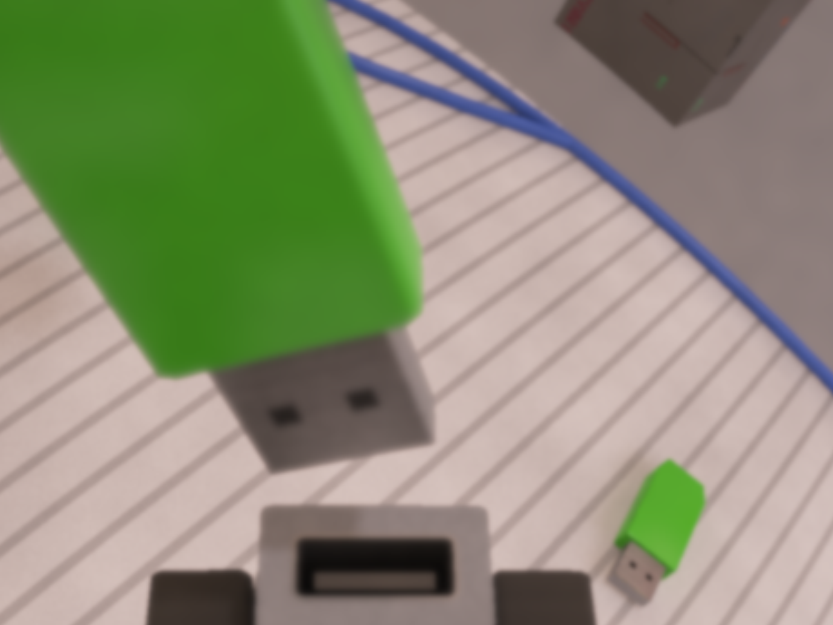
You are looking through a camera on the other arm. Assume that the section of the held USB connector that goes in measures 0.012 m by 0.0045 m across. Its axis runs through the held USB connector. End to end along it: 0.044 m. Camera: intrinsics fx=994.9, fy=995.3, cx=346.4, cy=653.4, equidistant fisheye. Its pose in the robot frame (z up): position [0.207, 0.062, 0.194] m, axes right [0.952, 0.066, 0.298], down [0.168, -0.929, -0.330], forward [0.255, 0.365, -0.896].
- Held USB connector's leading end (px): (352, 437)
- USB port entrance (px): (375, 566)
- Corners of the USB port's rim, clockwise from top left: (296, 537), (453, 537), (456, 597), (294, 596)
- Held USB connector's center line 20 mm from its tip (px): (239, 216)
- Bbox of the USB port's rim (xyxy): [294, 537, 456, 597]
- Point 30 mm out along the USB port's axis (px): (389, 331)
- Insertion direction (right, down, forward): [0.00, 0.34, 0.94]
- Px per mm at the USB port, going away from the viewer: 11.4
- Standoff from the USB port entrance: 13 mm
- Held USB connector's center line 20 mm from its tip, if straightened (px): (354, 240)
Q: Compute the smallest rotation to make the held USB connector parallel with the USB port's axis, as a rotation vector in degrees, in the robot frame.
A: [8, 19, 3]
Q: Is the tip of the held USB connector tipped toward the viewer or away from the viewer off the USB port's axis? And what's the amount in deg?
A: 9° toward
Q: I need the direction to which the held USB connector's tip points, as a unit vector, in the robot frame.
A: [0.60, -0.12, -0.80]
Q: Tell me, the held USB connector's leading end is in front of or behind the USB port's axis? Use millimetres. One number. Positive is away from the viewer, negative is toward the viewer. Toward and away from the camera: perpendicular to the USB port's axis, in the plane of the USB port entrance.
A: 4
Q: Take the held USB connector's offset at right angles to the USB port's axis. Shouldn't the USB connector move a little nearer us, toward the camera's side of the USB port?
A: Yes
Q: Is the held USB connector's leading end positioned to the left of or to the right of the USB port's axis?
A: Left
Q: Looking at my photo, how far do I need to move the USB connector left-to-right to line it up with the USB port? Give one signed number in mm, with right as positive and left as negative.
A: +2 mm
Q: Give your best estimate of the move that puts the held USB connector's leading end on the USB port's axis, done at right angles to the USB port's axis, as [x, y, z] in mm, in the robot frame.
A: [2.0, -3.9, 0.5]
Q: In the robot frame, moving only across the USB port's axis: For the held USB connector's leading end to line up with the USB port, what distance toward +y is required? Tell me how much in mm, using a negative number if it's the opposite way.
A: -4
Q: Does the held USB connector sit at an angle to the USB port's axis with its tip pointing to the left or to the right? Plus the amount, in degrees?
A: 19° right
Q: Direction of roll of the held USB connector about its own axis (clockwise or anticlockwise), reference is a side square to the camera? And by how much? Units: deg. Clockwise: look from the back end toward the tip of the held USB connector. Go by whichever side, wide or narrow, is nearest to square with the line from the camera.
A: 21° clockwise
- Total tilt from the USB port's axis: 21°
